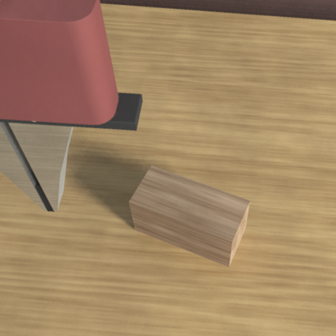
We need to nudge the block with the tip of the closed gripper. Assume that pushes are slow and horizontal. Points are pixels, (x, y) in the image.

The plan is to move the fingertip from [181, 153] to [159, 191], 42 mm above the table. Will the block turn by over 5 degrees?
Yes
